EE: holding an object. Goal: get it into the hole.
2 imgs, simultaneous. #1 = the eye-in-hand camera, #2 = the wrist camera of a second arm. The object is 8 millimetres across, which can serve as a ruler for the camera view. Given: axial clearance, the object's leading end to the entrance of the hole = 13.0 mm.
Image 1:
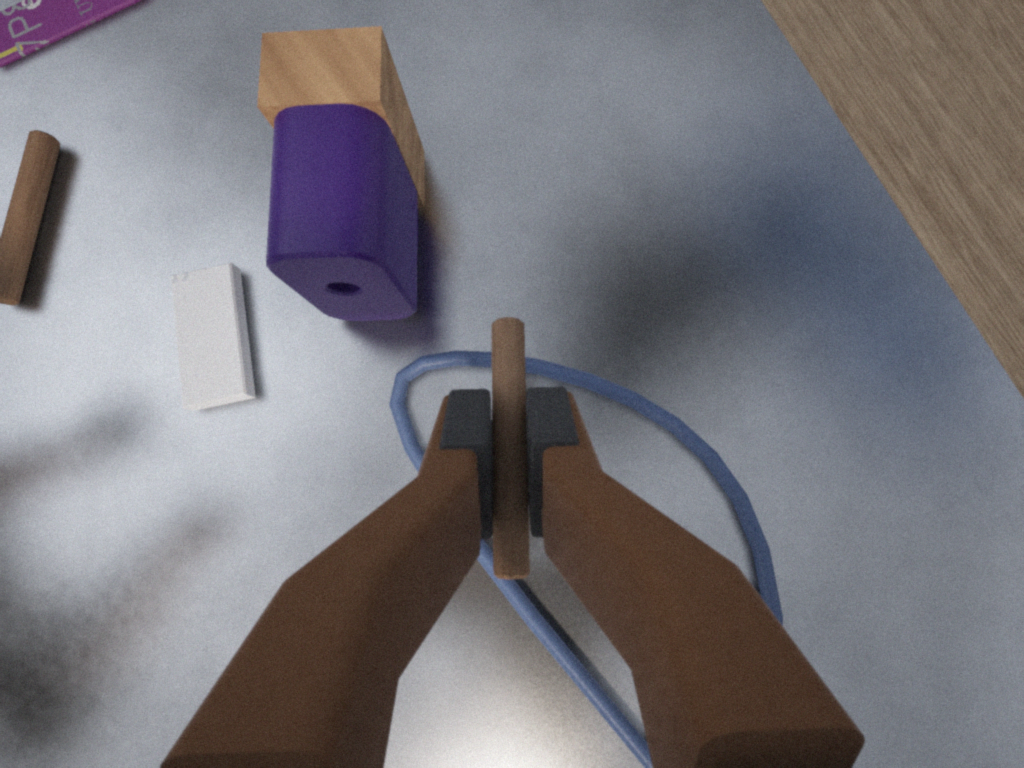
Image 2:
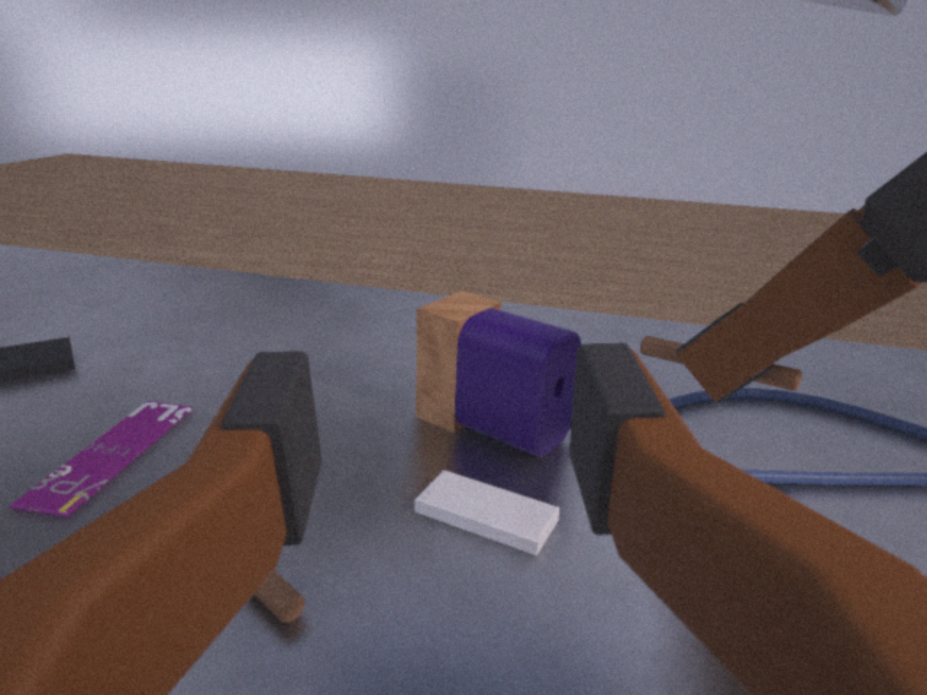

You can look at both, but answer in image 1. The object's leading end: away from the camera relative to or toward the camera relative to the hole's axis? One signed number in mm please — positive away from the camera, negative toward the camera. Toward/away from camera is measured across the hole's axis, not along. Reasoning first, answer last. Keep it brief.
Image 1: leading end at (507, 321), hole at (343, 289)
Image 2: leading end at (643, 344), hole at (560, 387)
Let g be the gap along the axis, d the offset away from image 1's camera, and s the offset to the right in image 1
s ≈ 41.0 mm
In image 1 it looks 4.3 mm out along the axis: 0.94 g + 0.35 d - 0.05 s = 4.3
In image 2 it looks -27.6 mm across the axis (down is positive): 0.96 d - 0.28 s = -27.6
Solving: g = 13.0 mm, d = -16.8 mm
=> -16.8
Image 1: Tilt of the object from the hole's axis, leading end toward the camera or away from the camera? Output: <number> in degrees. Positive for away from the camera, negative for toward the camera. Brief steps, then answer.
Leading end at (507, 321)
50 mm back along its center line: (511, 534)
If it were straight, that would be at (513, 533)
The difference has a component of 2.0 px toward the camera
At about 0.85 px/mm, that's 2.0 / 0.85 = 2.4 mm
Its back end leans asin(2.4 / 50) = 3° that way, so its leading end points away from the camera
=> +3
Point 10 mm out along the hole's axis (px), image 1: (342, 325)
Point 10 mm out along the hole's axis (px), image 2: (584, 395)
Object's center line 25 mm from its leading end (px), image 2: (704, 358)
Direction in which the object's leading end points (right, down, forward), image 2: [-0.79, -0.23, 0.57]
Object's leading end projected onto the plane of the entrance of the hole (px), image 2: (613, 336)
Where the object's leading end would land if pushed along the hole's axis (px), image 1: (506, 271)
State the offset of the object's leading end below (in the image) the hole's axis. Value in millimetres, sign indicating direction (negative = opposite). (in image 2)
-25.6
